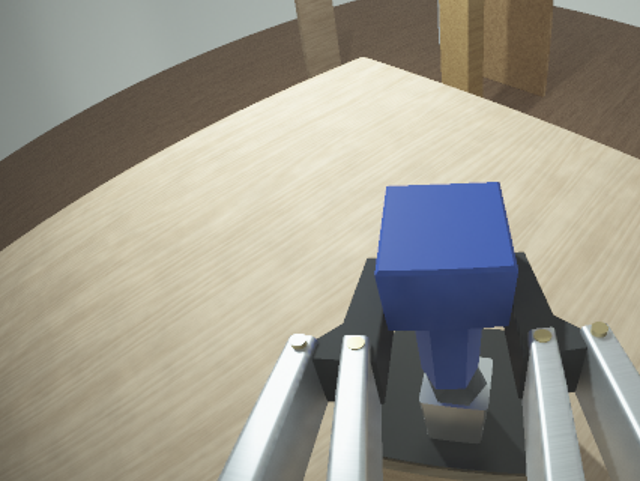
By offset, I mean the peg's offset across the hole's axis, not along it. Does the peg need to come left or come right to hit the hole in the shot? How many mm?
Right, 3 mm
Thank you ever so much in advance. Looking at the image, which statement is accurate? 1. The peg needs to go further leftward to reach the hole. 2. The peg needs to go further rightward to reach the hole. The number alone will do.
2
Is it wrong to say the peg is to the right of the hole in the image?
Yes
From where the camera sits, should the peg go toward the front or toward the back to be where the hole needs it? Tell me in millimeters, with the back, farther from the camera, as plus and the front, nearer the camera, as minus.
-3 mm
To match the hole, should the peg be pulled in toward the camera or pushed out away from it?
Pulled in
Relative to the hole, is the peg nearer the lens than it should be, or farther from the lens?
Farther
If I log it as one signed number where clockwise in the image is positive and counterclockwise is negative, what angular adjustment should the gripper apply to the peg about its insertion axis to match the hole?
10°
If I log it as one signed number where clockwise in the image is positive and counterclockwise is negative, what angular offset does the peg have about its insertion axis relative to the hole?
-10°
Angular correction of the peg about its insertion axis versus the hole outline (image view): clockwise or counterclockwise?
clockwise
